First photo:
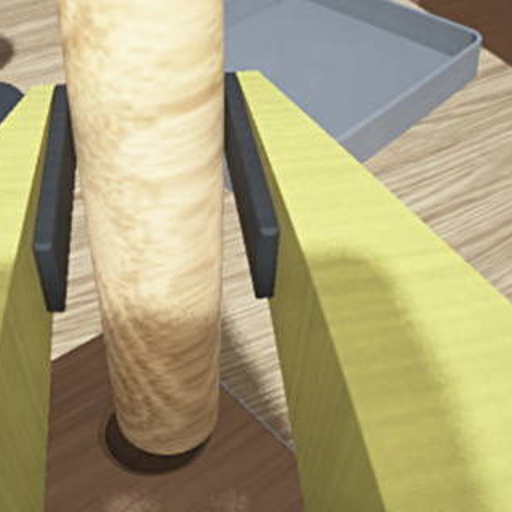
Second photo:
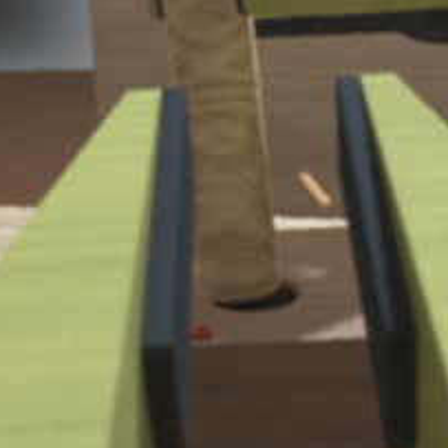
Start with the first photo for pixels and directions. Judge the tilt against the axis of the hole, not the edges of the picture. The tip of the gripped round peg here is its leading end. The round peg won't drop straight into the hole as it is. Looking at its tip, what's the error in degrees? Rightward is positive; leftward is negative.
-3°
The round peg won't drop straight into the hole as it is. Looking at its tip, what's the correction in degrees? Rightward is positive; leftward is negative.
+3°
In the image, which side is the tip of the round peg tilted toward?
Left
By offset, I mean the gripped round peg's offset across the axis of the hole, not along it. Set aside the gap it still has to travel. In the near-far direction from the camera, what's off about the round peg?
It's too far from the camera.
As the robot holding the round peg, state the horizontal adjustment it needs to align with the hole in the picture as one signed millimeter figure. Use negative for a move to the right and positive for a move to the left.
+3.3 mm
